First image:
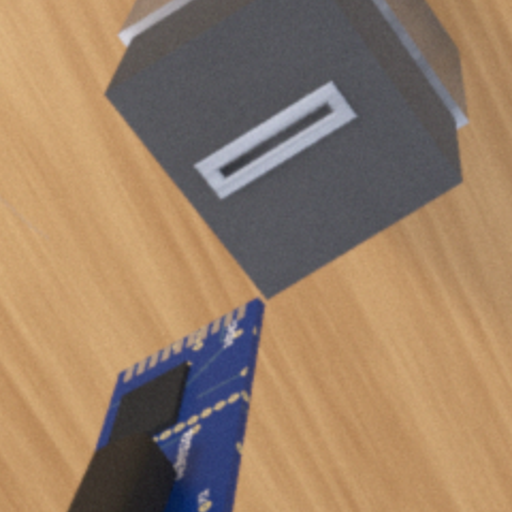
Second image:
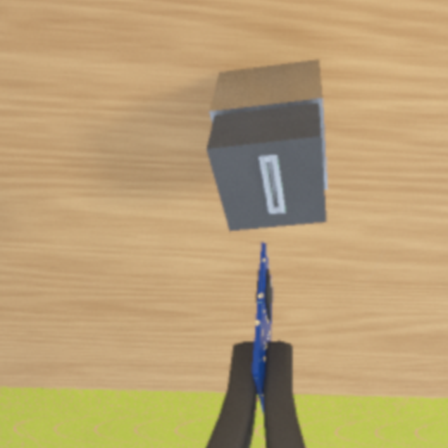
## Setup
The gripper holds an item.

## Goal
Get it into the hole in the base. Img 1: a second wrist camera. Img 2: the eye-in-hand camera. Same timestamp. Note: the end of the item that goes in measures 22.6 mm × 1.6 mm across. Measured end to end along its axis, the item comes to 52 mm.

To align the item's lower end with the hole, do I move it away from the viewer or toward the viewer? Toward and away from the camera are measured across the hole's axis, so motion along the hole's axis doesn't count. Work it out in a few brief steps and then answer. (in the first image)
The first image: tip at [192, 338], hole at [275, 142]
The second image: tip at [267, 267], hole at [272, 186]
Let g be the gap along the axis, d the offset away from the first image's camera, and s the offset to the right in the first image
s ≈ -6.3 mm
In the first image it looks 28.6 mm out along the axis: 0.39 g + 0.92 d + 0.03 s = 28.6
In the second image it looks 26.6 mm out along the axis: 0.54 g - 0.48 d + 0.69 s = 26.6
Solving: g = 61.8 mm, d = 5.1 mm
So: Toward
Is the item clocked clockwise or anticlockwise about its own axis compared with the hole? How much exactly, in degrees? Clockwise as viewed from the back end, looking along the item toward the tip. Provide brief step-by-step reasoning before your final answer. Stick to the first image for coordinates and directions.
Across its tip, its midline runs from [122, 376] to [262, 299]
Matched to the hole, that would run from [124, 378] to [260, 297]
So it's rolled about 3° clockwise
So: Clockwise, 3°
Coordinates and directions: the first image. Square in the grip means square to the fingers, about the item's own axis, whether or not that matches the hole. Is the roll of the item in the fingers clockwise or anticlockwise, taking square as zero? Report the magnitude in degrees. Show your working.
Across its tip, its midline runs from [122, 376] to [262, 299]
Square in the fingers, that would run from [120, 373] to [264, 302]
So it's rolled about 3° anticlockwise
So: Anticlockwise, 3°
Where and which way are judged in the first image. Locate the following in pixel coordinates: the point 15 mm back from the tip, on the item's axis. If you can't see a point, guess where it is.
[178, 397]
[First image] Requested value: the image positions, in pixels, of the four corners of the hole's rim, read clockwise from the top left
[218, 171], [326, 104], [333, 113], [224, 179]
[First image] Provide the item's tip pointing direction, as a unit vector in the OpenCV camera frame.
[-0.11, -0.33, 0.94]
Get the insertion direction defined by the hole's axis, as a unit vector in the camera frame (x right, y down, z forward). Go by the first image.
[-0.11, -0.33, 0.94]
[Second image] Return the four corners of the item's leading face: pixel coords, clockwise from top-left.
[261, 241], [266, 241], [273, 289], [268, 290]
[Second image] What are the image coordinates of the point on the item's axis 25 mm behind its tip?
[264, 321]
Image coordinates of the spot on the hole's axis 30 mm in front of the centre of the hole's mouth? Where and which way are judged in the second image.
[270, 228]
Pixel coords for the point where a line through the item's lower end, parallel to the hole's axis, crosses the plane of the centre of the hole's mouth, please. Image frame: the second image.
[272, 170]
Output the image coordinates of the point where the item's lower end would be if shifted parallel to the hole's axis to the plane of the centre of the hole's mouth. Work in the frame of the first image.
[235, 160]
